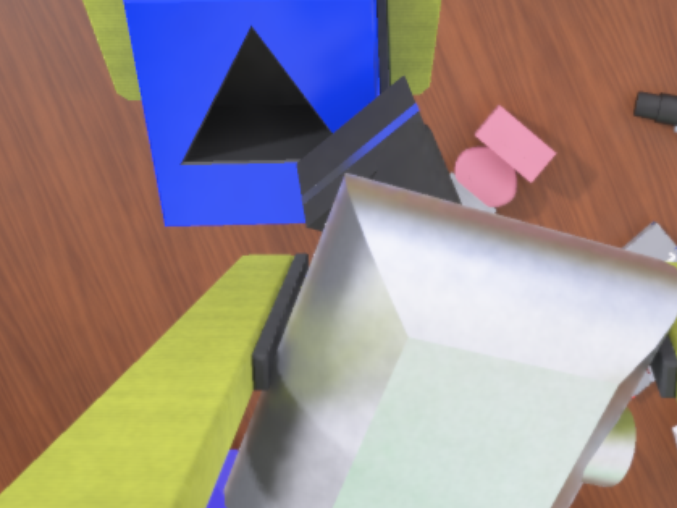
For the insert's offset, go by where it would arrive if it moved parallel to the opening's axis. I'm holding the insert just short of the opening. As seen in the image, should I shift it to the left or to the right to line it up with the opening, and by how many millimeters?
To the left, 17.6 mm
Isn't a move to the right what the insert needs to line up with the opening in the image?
No
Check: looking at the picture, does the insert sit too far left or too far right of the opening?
Too far right
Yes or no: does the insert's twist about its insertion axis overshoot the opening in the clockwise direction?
Yes
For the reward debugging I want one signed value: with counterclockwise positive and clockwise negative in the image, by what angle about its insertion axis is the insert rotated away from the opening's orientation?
-23°
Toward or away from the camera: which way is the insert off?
Away from the camera
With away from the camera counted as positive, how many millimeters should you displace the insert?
-1.3 mm
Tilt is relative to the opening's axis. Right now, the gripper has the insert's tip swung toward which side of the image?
Left
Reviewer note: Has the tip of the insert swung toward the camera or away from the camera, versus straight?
The tip has swung 7° away from the camera.
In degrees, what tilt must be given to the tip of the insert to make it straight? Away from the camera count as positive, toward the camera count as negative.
-7°
